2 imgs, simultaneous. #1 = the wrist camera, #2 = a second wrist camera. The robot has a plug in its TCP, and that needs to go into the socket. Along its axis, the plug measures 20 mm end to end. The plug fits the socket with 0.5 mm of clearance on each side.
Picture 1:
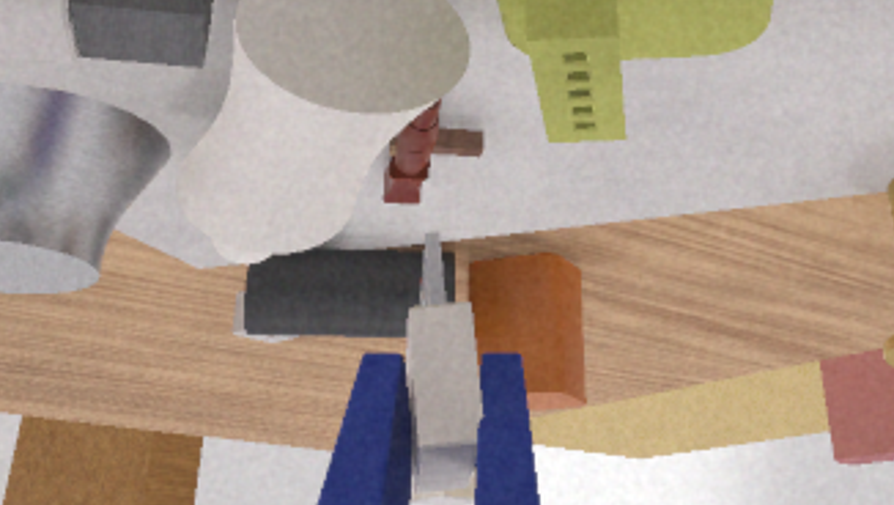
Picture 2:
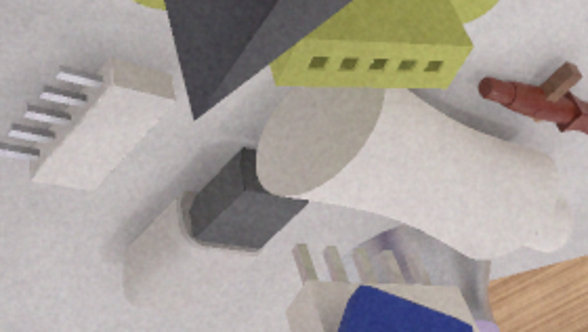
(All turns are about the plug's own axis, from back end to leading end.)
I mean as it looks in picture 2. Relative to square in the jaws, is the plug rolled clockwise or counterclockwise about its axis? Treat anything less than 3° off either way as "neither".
clockwise
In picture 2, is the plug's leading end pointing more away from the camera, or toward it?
away
